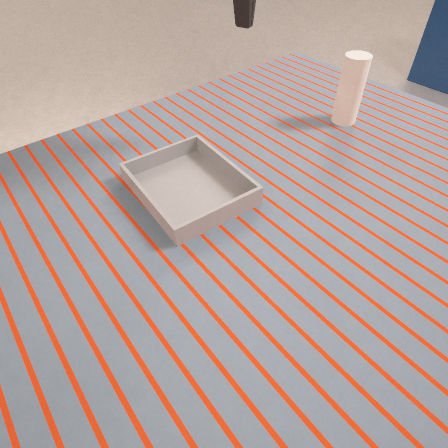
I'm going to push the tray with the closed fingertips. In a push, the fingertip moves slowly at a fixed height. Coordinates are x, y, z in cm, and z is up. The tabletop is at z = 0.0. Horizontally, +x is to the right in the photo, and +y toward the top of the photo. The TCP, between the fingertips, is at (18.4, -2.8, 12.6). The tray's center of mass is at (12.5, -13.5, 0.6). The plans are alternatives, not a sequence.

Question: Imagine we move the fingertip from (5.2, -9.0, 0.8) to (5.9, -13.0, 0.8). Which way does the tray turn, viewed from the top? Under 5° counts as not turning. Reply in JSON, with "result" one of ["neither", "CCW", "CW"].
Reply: {"result": "CCW"}

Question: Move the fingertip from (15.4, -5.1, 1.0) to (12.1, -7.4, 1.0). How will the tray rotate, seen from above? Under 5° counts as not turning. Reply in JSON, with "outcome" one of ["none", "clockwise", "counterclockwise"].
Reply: {"outcome": "counterclockwise"}

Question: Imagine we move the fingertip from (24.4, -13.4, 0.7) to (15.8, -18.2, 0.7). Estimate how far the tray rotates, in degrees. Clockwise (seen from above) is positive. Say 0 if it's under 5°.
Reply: 30

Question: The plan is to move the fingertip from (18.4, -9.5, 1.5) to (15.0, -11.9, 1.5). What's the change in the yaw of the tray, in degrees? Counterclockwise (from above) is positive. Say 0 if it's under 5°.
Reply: 0

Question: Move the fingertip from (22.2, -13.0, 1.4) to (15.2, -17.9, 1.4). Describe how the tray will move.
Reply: It slides, and turns clockwise by about 30° (seen from above).

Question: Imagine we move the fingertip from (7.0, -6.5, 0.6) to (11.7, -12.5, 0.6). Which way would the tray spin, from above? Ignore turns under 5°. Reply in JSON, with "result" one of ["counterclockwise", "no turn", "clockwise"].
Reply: {"result": "no turn"}

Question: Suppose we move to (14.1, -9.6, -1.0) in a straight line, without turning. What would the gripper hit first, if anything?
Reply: The tray

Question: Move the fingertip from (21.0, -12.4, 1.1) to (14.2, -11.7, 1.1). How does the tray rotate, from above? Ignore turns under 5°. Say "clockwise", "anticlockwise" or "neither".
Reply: anticlockwise

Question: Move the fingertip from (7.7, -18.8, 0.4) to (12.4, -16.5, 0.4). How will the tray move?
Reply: It slides, and turns counterclockwise by about 20° (seen from above).

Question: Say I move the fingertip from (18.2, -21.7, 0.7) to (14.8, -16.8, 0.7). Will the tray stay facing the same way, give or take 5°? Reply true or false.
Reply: true

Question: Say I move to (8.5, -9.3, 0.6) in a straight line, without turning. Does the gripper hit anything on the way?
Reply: Yes

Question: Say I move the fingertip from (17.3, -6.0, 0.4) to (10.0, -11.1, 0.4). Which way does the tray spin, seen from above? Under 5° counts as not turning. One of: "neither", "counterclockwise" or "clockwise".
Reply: counterclockwise
